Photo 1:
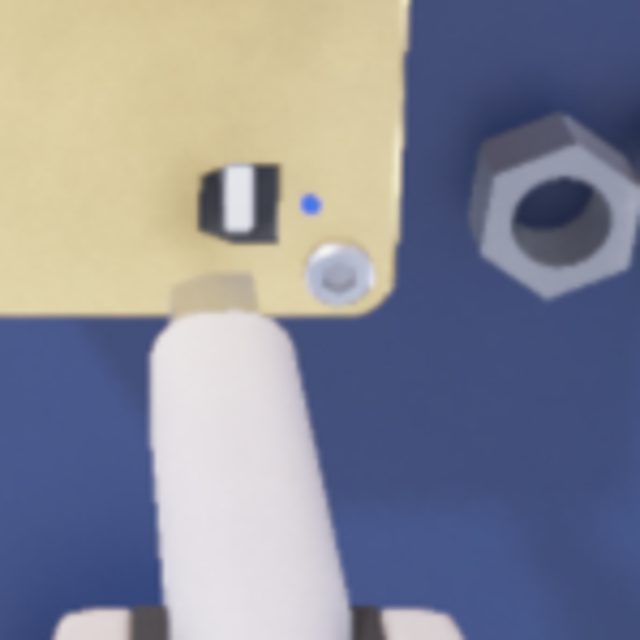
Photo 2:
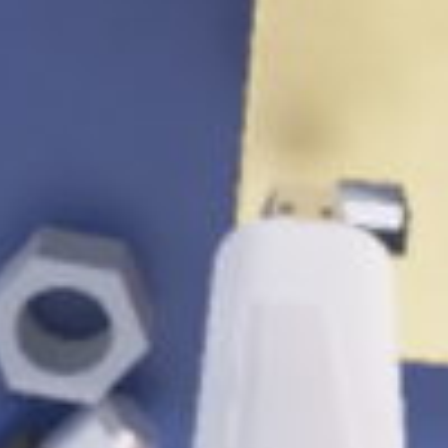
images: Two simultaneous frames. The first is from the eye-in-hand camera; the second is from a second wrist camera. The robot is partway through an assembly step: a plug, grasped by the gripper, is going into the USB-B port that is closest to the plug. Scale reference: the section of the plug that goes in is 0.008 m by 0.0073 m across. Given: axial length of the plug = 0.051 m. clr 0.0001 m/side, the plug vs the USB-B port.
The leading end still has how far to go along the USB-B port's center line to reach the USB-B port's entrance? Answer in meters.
0.009 m
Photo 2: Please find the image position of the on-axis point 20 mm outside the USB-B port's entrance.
[373, 310]
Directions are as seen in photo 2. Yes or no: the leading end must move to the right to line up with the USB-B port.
Yes
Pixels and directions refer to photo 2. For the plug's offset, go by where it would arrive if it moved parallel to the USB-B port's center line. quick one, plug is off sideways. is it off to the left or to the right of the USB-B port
to the left
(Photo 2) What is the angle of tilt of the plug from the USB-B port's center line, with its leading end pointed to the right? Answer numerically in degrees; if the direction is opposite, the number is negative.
0
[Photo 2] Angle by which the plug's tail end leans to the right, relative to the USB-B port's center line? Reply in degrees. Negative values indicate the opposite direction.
0
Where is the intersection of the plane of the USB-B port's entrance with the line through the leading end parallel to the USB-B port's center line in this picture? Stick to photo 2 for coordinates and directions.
[303, 183]
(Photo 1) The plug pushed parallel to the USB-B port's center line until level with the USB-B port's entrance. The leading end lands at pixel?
[207, 263]
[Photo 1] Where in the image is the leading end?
[211, 312]
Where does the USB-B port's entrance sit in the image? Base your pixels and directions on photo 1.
[239, 203]
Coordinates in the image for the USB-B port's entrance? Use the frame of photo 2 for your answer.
[367, 217]
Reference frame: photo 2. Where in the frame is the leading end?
[303, 220]
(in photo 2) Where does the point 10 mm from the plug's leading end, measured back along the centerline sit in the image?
[302, 271]
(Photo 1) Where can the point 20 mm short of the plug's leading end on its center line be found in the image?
[230, 443]
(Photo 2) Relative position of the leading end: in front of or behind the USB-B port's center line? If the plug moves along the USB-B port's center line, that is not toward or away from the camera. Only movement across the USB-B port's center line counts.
In front
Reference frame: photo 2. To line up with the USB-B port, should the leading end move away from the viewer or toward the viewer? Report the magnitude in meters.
0.004 m away
